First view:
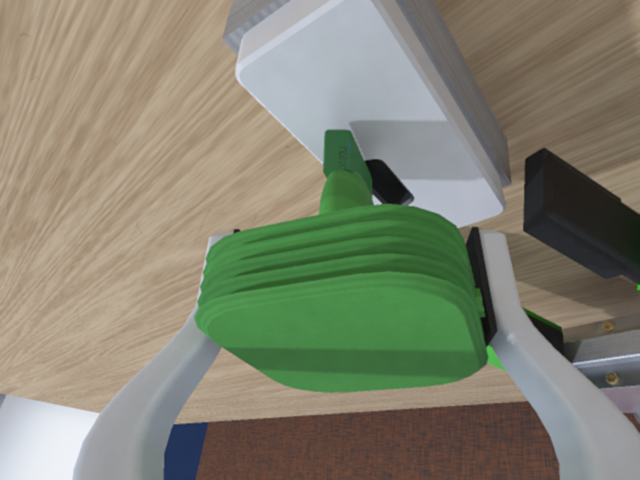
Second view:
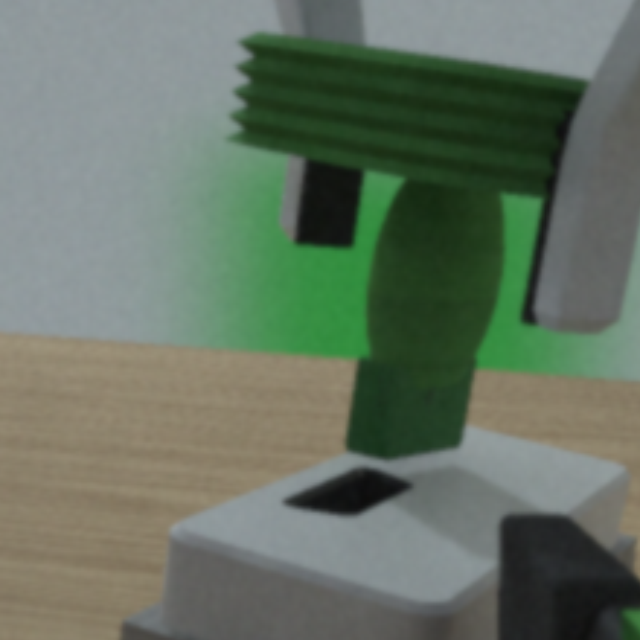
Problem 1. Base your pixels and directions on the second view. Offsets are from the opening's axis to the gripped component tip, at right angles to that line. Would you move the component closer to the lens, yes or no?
Yes

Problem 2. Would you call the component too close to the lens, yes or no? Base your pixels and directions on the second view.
No

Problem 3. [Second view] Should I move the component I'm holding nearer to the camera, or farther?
I should move it nearer.

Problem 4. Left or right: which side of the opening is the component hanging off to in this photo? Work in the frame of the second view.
right

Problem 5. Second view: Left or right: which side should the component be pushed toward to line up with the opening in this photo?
left
